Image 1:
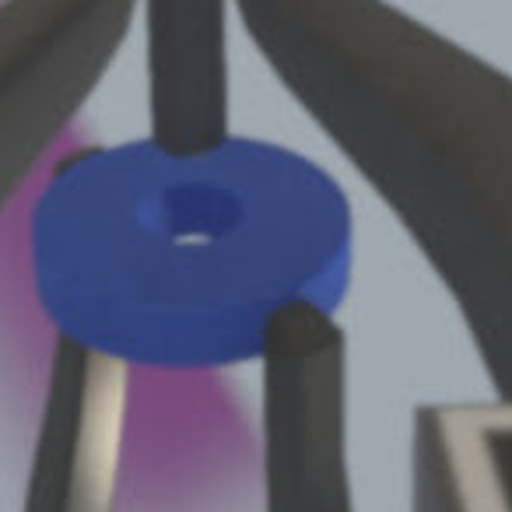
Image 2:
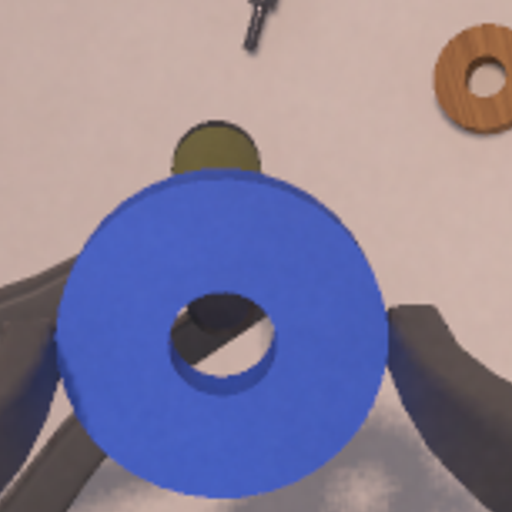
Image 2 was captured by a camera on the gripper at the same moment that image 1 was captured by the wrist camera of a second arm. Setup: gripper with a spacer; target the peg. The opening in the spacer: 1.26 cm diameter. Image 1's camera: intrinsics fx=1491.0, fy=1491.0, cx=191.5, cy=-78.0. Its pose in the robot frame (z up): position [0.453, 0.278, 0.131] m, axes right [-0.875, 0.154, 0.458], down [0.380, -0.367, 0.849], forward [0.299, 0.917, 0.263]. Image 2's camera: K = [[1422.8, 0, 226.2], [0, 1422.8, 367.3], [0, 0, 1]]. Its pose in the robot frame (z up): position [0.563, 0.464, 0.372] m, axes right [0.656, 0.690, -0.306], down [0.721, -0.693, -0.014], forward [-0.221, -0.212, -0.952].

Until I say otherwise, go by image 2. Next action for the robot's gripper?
It's lined up and straight, so guide it straight on.
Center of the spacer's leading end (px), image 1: (191,211)
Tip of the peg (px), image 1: (190,143)
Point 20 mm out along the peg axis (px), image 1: (194,285)
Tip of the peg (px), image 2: (221,304)
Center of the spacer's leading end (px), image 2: (221,326)
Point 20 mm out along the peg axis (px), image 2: (223,350)
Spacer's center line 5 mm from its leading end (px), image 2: (222,337)
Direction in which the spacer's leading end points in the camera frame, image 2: [-0.01, -0.30, 0.95]
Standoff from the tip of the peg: 9.3 mm
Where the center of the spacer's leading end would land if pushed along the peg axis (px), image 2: (221,306)
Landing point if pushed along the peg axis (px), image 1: (189,144)
